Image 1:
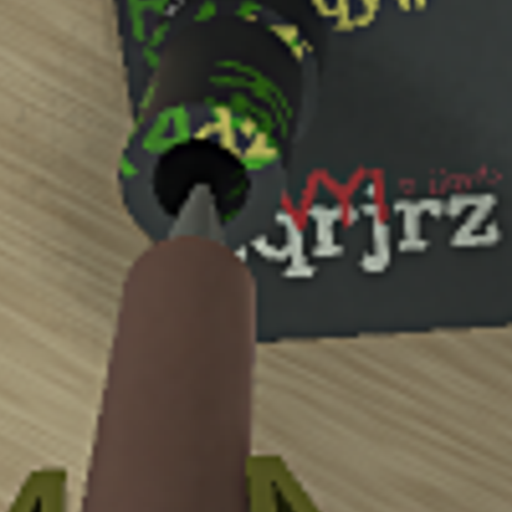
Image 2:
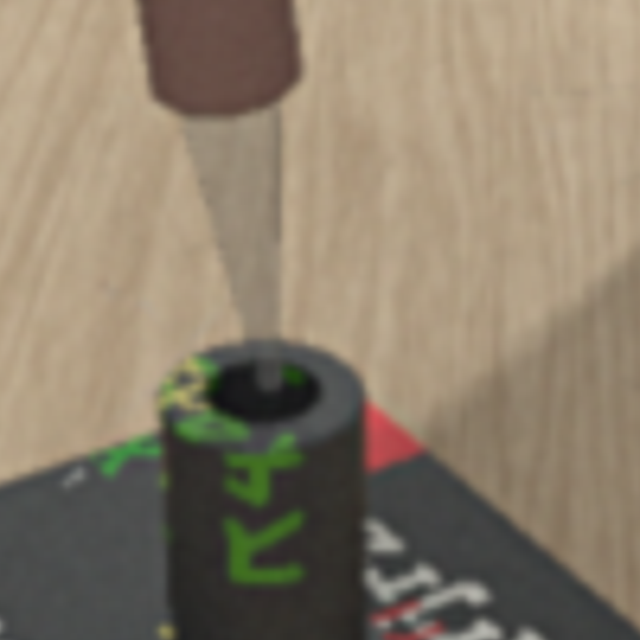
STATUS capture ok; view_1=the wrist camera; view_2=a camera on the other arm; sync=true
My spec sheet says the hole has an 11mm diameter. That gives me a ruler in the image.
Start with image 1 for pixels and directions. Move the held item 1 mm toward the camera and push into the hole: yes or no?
No. Tilt the held item's rear end 3 deg left and 5 deg away from the camera, pivoting on its leading end. Then make that move, and slide it straight in.
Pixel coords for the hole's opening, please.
[200, 183]
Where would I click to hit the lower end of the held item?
[201, 191]
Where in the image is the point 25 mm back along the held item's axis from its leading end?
[191, 279]
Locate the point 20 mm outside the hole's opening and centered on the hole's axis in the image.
[177, 264]
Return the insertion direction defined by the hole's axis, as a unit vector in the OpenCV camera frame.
[0.12, -0.38, 0.92]
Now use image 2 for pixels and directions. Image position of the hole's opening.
[261, 391]
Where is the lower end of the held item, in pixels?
[270, 386]
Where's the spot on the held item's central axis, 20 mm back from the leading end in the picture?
[241, 183]
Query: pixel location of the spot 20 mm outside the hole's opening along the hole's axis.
[256, 191]
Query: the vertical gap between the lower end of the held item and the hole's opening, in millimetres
0
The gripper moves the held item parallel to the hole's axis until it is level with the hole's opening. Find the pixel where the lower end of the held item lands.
[270, 388]
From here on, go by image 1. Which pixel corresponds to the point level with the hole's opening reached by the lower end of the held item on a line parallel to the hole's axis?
[201, 190]
